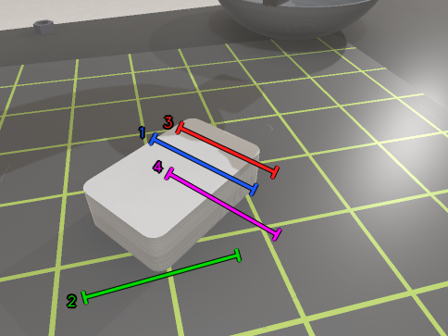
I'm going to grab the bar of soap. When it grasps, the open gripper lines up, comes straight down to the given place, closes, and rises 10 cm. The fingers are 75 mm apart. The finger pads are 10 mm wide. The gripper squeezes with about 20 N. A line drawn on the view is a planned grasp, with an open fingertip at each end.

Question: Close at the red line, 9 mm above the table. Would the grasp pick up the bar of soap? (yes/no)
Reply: no
